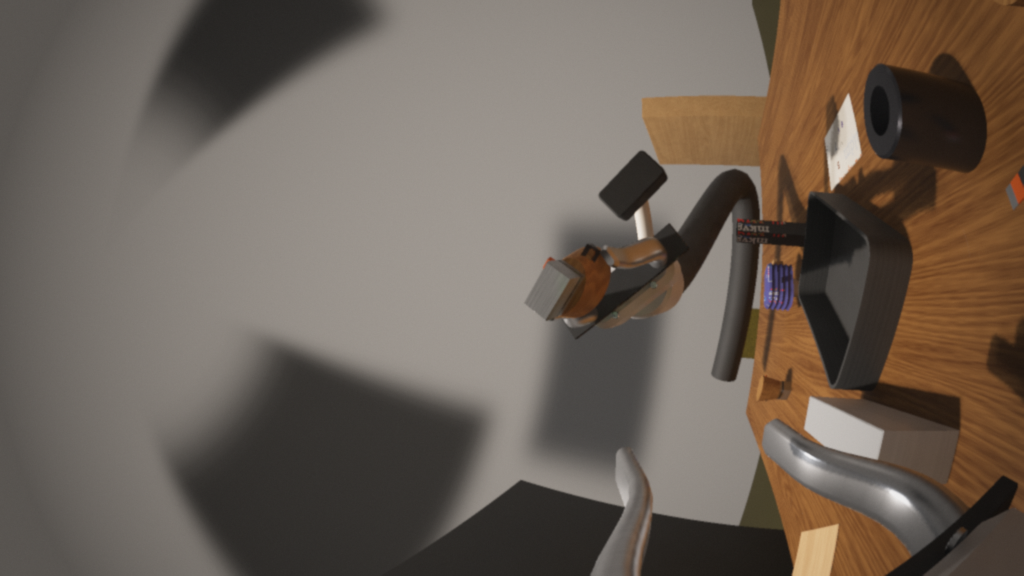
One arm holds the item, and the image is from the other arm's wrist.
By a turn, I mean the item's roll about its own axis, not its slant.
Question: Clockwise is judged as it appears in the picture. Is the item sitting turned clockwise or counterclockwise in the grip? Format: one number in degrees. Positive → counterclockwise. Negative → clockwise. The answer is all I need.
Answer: 18
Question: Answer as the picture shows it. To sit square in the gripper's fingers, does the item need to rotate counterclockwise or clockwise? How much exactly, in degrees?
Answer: 18° clockwise
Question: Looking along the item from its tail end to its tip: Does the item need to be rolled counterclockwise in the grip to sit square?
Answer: Yes
